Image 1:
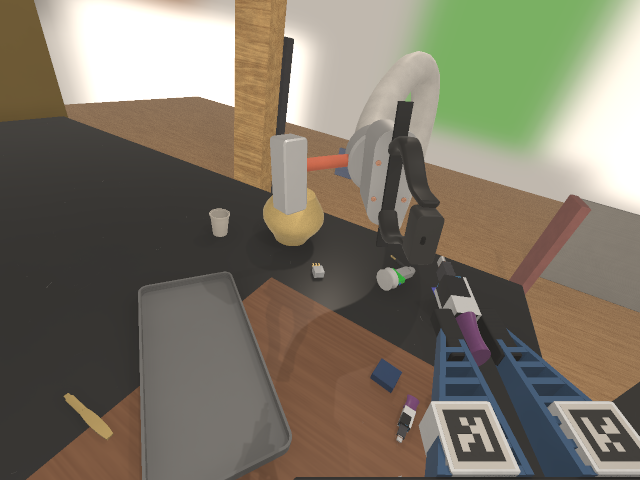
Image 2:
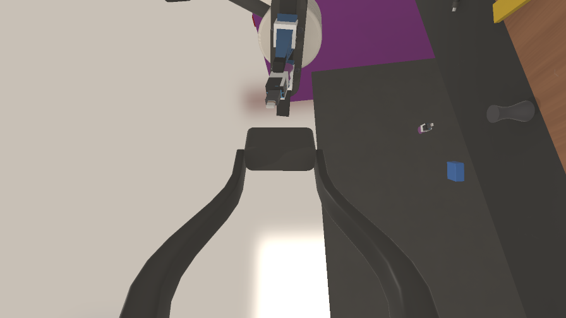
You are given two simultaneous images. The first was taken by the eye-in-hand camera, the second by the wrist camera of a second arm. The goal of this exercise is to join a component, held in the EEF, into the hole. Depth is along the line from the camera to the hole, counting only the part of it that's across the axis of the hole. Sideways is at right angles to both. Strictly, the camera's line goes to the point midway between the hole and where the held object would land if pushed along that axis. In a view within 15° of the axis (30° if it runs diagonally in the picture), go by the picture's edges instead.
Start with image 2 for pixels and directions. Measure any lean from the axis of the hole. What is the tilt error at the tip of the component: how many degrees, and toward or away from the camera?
4° away from the camera

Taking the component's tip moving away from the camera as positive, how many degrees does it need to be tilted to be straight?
-4°

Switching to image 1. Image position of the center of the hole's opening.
(423, 241)

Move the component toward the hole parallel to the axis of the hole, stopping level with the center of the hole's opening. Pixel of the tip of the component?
(423, 232)

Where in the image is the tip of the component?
(440, 259)

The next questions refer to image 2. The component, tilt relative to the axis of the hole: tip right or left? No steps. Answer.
left

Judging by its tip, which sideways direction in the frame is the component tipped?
Left

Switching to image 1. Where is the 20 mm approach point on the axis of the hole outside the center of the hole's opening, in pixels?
(434, 260)

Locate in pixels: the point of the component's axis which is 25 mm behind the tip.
(454, 299)

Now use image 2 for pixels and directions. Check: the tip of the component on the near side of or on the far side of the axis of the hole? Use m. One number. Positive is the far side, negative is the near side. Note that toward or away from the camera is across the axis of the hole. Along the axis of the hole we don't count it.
-0.0008

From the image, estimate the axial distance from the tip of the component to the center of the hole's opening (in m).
0.0279 m

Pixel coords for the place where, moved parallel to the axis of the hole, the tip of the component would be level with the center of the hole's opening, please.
(268, 134)

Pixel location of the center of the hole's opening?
(279, 136)

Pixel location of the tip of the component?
(270, 107)

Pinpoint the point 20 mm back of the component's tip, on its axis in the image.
(276, 89)

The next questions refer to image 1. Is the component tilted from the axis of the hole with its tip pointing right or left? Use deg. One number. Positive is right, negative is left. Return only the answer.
9

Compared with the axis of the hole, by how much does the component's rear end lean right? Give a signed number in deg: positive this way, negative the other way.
-9
